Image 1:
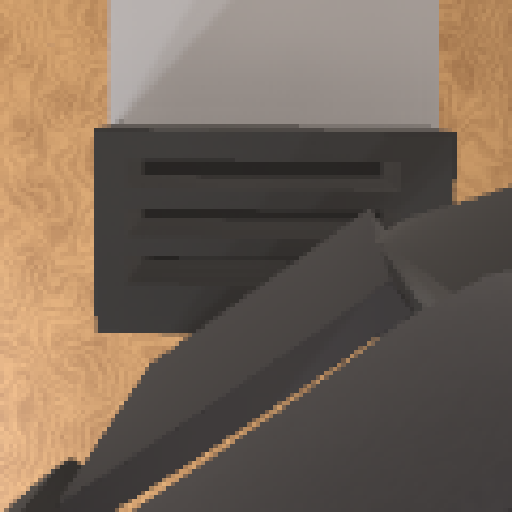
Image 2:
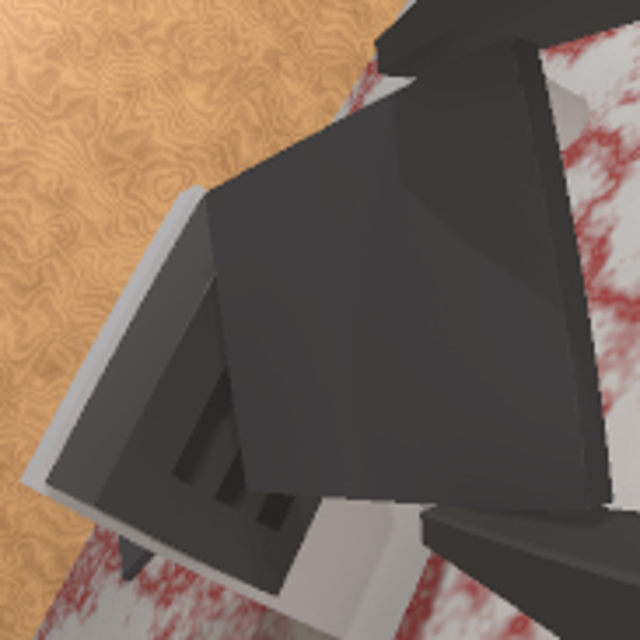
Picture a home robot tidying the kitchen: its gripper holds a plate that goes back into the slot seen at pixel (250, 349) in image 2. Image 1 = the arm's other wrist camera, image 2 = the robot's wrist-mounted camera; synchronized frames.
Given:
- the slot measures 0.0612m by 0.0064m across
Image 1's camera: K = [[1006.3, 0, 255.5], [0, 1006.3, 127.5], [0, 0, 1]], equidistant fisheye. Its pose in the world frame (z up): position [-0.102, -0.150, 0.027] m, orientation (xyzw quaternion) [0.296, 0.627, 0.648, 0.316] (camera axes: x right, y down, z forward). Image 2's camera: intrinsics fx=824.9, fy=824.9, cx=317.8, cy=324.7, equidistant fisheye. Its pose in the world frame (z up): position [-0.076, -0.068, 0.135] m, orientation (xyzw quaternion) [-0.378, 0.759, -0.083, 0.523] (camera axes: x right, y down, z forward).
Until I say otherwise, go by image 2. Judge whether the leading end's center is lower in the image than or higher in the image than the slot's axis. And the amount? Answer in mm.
2 mm higher
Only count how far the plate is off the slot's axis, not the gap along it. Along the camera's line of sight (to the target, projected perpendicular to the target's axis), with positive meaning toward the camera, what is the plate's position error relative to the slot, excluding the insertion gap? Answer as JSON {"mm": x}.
{"mm": 5}
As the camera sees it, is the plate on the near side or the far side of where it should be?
the near side
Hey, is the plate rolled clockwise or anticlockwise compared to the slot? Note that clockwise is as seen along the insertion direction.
anticlockwise
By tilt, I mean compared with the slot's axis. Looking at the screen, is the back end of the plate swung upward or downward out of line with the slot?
upward
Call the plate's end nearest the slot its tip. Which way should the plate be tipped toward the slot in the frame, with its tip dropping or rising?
rising
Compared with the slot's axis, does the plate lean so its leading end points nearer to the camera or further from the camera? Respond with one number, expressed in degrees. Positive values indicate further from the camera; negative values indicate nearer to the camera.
-2
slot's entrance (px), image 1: [261, 272]
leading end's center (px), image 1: [265, 297]
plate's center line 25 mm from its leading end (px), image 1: [257, 323]
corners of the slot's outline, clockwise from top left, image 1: [125, 255], [398, 259], [397, 286], [125, 283]
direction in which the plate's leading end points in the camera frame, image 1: [0.08, -0.04, 1.00]
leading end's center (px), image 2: [236, 339]
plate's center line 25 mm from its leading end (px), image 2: [306, 324]
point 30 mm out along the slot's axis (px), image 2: [331, 343]
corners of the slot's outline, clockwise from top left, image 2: [300, 221], [321, 237], [196, 488], [171, 474]
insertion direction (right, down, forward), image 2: [-0.55, 0.06, 0.84]
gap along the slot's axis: 3 mm
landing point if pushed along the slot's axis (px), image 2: [228, 340]
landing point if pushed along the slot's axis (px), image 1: [265, 294]
